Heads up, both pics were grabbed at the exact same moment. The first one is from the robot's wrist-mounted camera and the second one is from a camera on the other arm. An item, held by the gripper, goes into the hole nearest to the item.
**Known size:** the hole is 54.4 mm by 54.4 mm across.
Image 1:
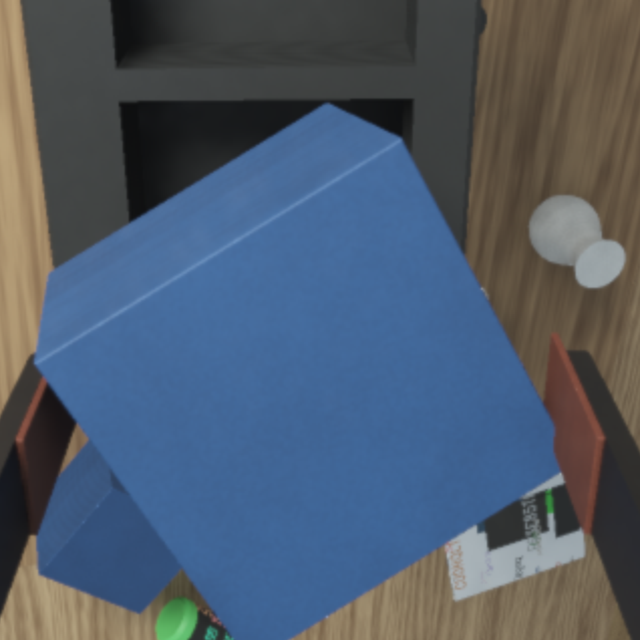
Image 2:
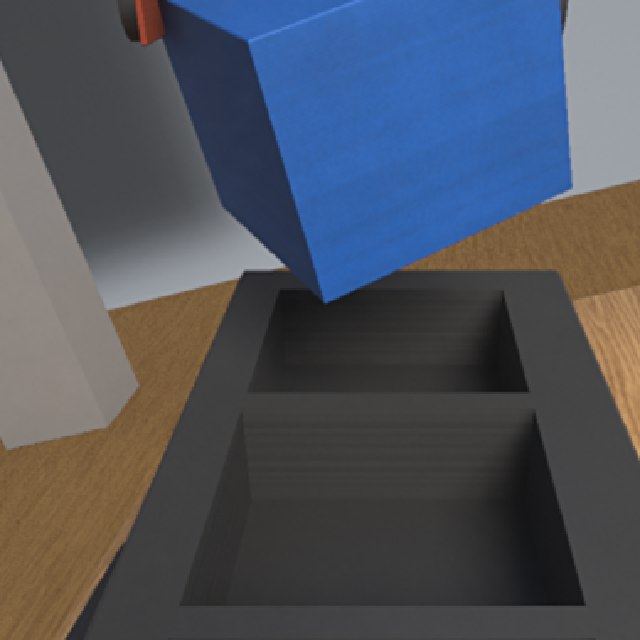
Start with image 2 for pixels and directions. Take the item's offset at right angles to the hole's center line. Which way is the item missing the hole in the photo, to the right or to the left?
It's missing it to the left.
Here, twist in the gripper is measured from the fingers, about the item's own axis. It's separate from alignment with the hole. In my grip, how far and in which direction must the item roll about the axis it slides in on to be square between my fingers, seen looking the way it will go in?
29.4° clockwise
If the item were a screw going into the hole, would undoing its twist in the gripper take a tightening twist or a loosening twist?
It would take a tightening twist of 29.4 degrees.
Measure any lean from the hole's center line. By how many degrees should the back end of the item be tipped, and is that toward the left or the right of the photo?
11.2°, toward the right.
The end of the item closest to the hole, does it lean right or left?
It leans right.
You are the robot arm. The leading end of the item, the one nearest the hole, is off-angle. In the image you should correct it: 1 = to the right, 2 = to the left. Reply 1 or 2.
2
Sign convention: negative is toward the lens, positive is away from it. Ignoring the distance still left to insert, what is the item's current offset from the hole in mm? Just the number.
3
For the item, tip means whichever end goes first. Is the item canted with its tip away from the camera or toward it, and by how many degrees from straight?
Tip away from the camera, 10.1°
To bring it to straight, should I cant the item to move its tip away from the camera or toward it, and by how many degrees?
Tip toward the camera, 10.1°
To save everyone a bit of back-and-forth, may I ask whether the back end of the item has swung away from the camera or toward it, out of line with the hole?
Toward
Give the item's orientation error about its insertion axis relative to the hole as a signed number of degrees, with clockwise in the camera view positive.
-28.4°
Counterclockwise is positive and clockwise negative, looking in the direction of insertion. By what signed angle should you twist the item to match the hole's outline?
-28.4°
